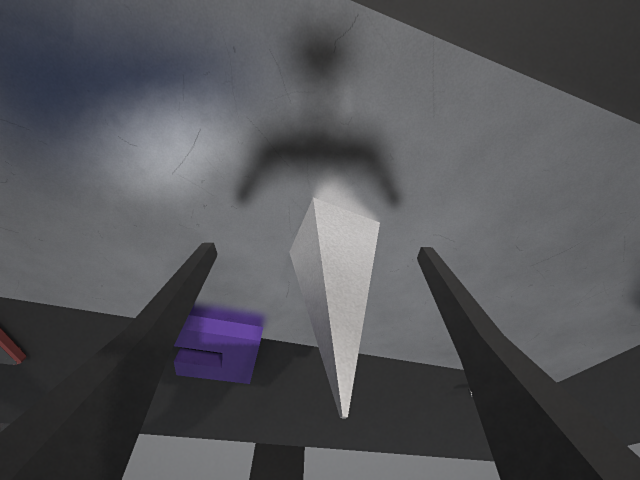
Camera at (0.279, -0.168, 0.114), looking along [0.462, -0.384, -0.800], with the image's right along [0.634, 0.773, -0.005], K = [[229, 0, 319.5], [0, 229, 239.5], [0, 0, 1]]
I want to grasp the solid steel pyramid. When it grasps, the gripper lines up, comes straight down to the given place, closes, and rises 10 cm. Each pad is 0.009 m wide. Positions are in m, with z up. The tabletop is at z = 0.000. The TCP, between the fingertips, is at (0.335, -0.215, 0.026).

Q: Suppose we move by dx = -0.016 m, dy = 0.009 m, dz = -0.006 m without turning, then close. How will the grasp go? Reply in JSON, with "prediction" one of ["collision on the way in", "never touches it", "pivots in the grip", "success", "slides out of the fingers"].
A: {"prediction": "never touches it"}
